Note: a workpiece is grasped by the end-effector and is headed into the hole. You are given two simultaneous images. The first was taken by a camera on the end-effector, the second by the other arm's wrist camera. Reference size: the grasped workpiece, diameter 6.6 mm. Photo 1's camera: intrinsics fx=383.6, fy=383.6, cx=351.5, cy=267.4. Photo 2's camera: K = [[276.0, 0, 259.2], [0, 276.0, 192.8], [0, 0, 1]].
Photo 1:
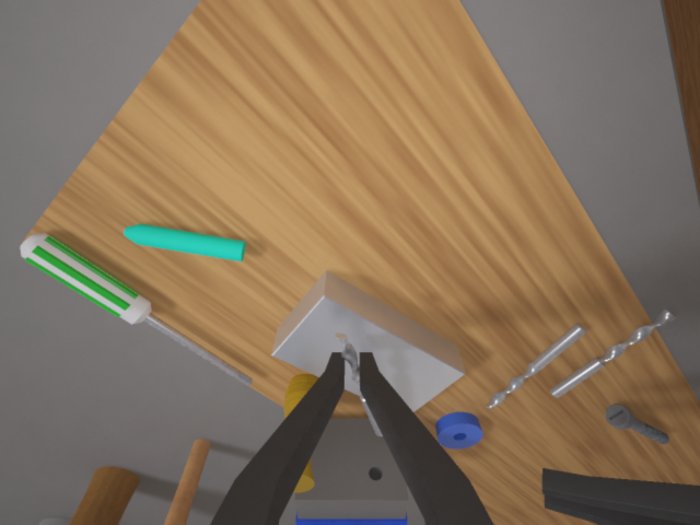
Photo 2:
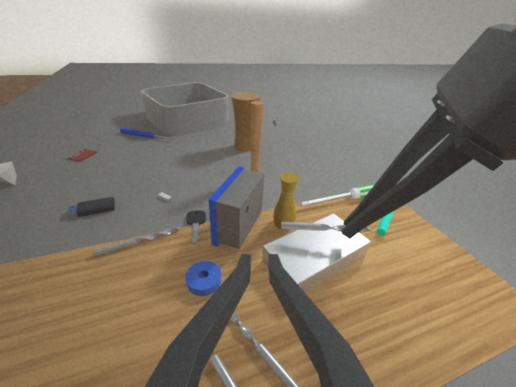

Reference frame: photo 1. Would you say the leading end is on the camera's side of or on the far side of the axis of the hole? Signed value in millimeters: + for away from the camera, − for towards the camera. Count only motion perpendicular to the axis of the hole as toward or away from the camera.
5

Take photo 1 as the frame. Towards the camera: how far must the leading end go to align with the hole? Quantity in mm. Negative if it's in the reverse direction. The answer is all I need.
5

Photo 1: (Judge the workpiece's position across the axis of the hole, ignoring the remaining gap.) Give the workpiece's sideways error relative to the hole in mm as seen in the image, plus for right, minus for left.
+1 mm

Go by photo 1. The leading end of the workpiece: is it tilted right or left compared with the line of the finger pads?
right

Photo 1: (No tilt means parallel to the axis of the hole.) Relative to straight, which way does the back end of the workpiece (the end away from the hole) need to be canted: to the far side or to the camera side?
Far side

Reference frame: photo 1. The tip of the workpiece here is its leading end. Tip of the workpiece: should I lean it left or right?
Left.

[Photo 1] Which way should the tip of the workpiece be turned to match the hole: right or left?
Left
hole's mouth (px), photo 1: (375, 473)
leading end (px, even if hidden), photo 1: (381, 431)
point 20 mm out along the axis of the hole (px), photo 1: (376, 454)
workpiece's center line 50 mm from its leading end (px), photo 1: (358, 377)
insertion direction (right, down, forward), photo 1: [0.00, 0.82, 0.57]
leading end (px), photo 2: (280, 225)
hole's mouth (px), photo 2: (247, 209)
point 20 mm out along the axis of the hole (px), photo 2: (267, 215)
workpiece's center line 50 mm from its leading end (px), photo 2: (336, 228)
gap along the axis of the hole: 34 mm
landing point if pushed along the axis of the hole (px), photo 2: (246, 215)
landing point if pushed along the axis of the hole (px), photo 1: (378, 464)

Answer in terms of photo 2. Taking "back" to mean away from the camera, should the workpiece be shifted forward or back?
forward

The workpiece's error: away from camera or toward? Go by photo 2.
Away from the camera.
